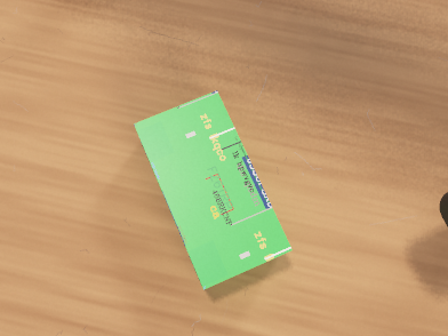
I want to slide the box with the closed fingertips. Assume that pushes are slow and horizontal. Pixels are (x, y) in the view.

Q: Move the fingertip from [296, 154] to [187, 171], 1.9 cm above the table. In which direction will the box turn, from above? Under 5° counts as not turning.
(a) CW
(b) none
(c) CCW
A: c
